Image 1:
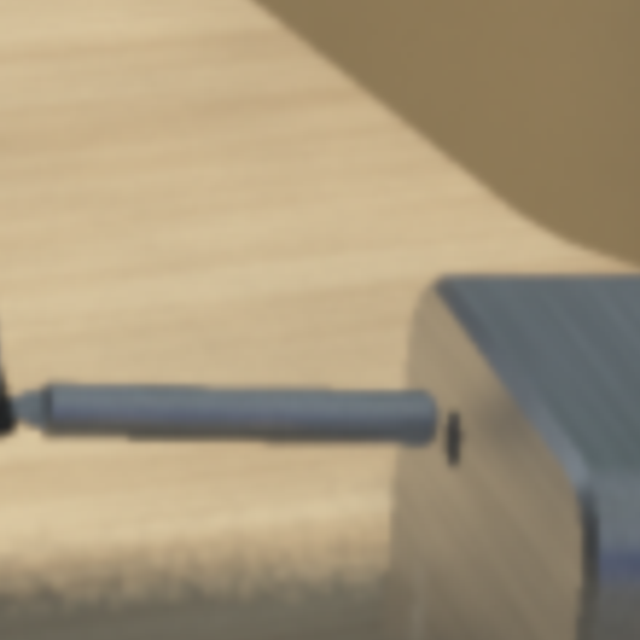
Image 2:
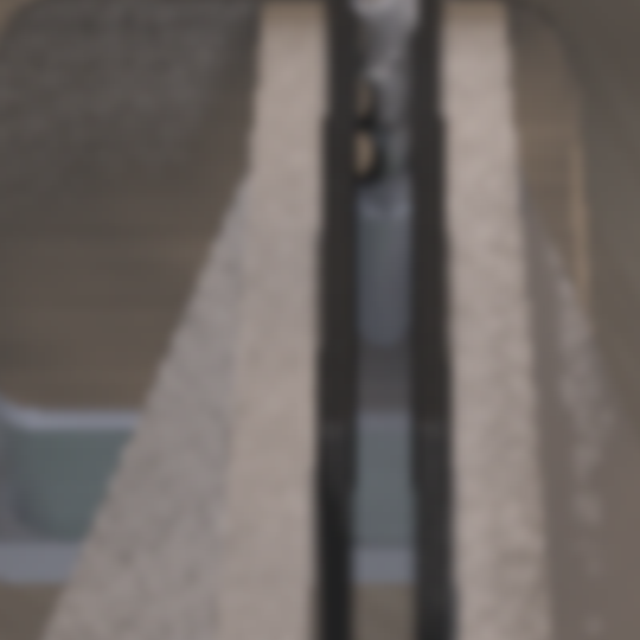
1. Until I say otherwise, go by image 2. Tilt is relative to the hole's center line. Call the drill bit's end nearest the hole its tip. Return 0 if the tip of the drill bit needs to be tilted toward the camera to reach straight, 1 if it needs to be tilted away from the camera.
0
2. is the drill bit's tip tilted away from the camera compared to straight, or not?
yes
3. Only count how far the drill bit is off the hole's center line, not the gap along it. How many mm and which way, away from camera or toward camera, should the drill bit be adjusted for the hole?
1.6 mm away from the camera.
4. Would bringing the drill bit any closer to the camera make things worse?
Yes
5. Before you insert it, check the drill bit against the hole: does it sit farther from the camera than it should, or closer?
Closer
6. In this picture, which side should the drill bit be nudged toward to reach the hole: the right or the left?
It should be nudged toward the right.
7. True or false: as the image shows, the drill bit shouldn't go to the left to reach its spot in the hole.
True
